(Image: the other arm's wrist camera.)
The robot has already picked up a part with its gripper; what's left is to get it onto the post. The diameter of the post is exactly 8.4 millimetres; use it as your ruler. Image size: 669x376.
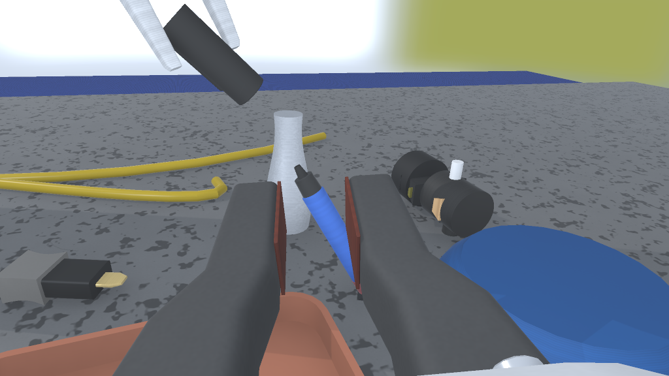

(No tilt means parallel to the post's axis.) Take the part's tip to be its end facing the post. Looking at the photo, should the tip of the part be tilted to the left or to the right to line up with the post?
To the left.

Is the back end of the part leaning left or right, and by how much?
Left, 16.7°

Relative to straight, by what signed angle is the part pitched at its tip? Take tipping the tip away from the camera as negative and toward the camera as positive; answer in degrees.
-12.4°

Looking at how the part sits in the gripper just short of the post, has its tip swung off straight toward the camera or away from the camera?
Its tip has swung 12.4° away from the camera.

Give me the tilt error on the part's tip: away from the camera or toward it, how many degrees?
Away from the camera, 12.4°
